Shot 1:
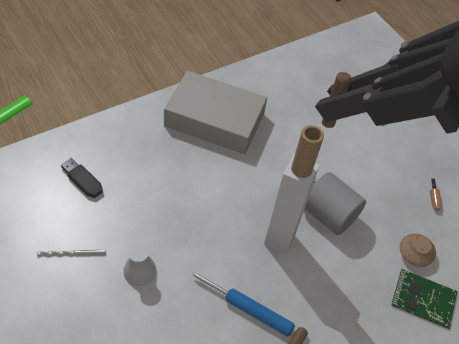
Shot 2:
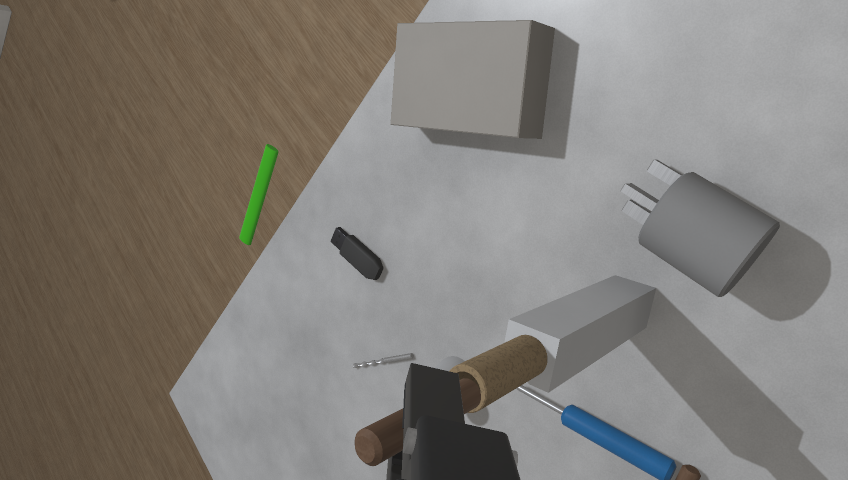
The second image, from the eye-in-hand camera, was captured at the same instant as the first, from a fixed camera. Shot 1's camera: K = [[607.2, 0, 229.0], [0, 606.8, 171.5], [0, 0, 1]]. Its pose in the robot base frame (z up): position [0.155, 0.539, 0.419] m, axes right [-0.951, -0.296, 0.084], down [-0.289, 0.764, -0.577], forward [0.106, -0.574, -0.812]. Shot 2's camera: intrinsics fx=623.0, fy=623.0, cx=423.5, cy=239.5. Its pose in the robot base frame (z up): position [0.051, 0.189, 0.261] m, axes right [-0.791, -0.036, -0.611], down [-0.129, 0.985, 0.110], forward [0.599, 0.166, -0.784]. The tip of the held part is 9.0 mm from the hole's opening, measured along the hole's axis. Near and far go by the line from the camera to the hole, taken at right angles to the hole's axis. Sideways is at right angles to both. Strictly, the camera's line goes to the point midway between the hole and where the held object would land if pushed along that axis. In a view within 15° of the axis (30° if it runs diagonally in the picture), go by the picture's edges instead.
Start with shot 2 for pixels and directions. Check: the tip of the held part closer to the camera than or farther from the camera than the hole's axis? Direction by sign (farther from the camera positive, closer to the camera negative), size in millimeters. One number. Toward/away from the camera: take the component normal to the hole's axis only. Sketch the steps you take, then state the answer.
Shot 2: tip at [470, 392], hole at [465, 389]
Shot 1: tip at [328, 124], hole at [312, 133]
Let g be the gap along the axis, d the offset away from shot 2's camera, and s the offset downward in shot 2
s ≈ 1.6 mm
In shot 2 it looks -1.0 mm out along the axis: 0.63 g + 0.77 d = -1.0
In shot 1 it looks 9.0 mm out along the axis: 0.65 g - 0.47 d - 0.59 s = 9.0
Solving: g = 9.0 mm, d = -8.7 mm
Answer: -8.7
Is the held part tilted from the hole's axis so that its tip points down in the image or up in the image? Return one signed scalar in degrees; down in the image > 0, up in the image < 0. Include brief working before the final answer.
Tip at [470, 392]
30 mm back along its center line: [406, 427]
If it were straight, that would be at [405, 427]
The difference has a component of 0.3 px up in the image
At about 4.02 px/mm, that's 0.3 / 4.02 = 0.1 mm
Its rear end leans asin(0.1 / 30) = 0° that way
Answer: 0
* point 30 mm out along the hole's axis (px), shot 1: [322, 104]
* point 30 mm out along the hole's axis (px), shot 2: [404, 421]
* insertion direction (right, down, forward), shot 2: [0.61, -0.11, 0.78]
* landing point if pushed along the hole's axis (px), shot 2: [486, 383]
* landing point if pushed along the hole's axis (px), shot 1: [325, 132]
